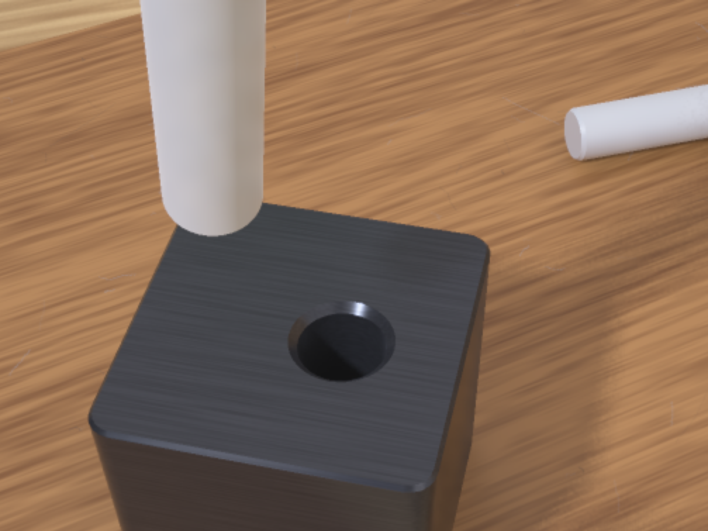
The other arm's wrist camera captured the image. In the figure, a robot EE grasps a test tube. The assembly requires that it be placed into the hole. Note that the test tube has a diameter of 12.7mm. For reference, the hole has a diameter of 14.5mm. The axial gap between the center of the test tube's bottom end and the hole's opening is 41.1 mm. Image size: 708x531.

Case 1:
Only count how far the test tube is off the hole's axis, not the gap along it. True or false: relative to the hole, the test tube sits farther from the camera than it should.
False
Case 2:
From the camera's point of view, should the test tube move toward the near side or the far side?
Toward the far side.
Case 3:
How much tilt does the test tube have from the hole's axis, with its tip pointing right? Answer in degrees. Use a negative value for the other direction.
-4.0
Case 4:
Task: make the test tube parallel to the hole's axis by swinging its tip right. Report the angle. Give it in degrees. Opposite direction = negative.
4.0
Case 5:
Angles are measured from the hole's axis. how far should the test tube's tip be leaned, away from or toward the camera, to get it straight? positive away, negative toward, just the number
-14.0°
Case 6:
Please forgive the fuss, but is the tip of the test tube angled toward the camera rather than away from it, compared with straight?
No
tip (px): [212, 197]
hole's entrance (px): [341, 340]
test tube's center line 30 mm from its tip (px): [205, 33]
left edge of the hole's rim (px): [296, 344]
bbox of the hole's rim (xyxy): [296, 307, 386, 375]
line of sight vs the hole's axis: 41.6°
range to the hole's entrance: 19.7 cm
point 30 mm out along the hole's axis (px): [336, 198]
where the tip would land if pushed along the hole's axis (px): [241, 400]
